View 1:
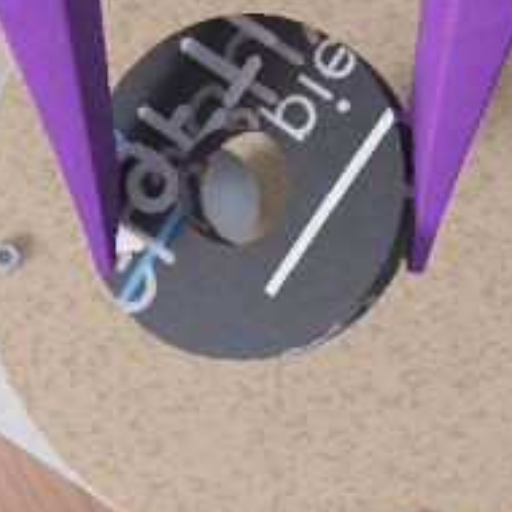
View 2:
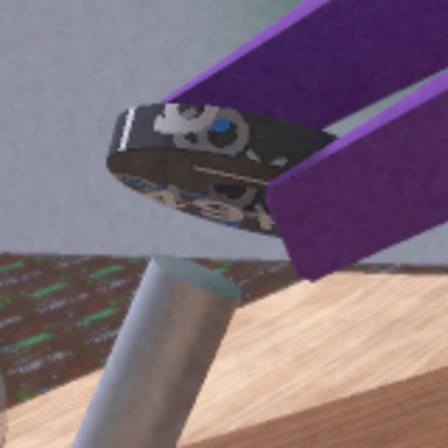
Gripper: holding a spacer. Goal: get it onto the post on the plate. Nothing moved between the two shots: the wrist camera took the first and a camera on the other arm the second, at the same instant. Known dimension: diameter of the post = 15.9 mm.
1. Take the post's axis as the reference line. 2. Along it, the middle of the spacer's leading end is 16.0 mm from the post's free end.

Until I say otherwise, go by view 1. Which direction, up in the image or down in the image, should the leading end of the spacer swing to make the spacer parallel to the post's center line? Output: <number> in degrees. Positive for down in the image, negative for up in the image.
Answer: -2
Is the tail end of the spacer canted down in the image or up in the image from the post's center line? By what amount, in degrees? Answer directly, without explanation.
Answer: 2 degrees up
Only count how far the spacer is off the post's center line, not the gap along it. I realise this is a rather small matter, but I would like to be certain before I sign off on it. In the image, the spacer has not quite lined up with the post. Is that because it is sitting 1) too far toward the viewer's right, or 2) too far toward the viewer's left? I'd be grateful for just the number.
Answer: 1
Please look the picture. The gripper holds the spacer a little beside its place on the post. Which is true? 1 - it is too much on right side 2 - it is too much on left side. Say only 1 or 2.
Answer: 1
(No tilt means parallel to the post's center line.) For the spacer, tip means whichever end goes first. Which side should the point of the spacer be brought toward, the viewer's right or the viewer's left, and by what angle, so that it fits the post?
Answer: The viewer's left, 25°
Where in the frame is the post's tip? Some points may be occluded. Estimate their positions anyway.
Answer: [207, 196]
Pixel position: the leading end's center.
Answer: [255, 189]
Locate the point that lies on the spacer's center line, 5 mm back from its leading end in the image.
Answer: [239, 186]
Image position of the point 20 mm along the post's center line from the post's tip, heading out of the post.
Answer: [200, 189]
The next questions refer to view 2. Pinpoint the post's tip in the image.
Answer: [197, 275]
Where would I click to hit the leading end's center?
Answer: [256, 201]
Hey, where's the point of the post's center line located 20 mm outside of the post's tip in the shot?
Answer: [246, 163]
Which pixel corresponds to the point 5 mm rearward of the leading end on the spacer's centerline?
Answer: [263, 170]
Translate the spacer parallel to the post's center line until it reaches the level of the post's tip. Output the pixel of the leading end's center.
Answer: [216, 292]
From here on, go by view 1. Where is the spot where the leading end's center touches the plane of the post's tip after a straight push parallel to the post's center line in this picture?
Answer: [255, 195]
